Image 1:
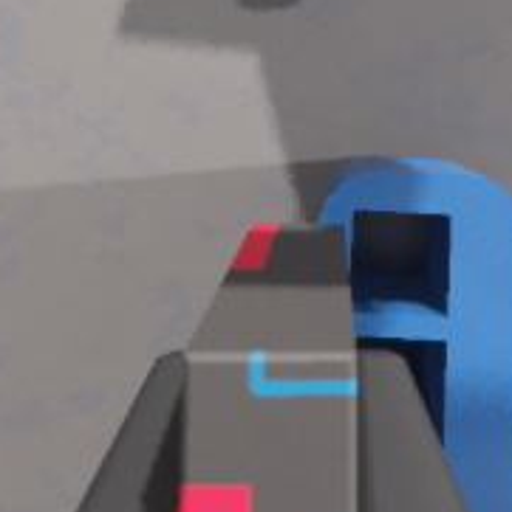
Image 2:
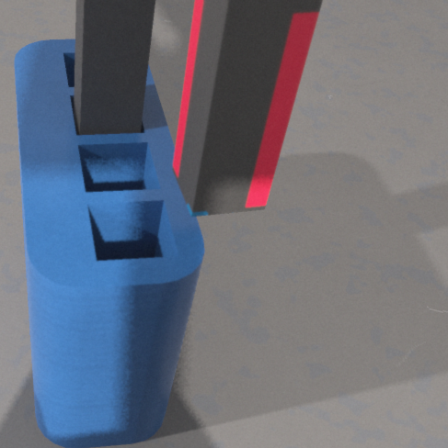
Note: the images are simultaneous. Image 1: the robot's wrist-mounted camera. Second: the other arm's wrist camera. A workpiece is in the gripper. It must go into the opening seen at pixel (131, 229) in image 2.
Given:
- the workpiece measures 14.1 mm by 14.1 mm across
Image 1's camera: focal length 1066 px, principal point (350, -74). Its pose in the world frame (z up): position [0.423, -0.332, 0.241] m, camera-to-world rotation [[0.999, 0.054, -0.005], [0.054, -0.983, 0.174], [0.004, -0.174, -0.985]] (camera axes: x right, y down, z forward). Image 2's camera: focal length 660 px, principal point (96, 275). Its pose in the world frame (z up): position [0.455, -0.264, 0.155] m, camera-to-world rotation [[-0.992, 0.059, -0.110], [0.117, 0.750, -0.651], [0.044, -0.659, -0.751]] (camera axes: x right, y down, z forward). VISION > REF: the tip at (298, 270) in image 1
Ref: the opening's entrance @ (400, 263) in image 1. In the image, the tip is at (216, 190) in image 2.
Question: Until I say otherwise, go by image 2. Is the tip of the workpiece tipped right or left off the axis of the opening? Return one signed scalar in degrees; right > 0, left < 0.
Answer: 2
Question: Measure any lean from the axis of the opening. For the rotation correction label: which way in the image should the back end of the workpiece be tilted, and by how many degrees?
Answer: Right, 2°
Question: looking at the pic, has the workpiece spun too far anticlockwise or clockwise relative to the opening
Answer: anticlockwise
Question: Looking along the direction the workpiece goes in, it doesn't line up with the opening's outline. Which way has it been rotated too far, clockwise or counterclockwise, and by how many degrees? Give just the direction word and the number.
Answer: counterclockwise 3
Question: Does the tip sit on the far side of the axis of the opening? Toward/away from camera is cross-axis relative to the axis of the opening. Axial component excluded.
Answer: Yes
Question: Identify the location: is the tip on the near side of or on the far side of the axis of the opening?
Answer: Far side
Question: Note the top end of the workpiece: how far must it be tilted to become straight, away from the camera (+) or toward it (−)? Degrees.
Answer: -2°
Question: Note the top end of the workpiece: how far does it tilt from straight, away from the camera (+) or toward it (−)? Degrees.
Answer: 2°
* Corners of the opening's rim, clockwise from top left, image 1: (353, 209), (451, 214), (448, 317), (347, 312)
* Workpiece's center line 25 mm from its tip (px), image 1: (292, 306)
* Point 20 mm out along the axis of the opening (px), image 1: (407, 282)
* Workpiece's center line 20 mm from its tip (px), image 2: (235, 99)
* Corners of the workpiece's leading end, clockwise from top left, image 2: (175, 172), (238, 167), (260, 210), (192, 216)
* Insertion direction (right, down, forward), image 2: [-0.04, 0.66, 0.75]
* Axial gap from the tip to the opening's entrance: 8.3 mm
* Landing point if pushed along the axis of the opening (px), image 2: (209, 222)
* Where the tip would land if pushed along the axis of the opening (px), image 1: (300, 263)
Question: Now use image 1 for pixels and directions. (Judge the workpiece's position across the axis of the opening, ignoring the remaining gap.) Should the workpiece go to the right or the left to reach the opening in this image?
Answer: The right
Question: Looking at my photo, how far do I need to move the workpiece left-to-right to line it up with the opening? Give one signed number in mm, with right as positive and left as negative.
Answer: +16.0 mm
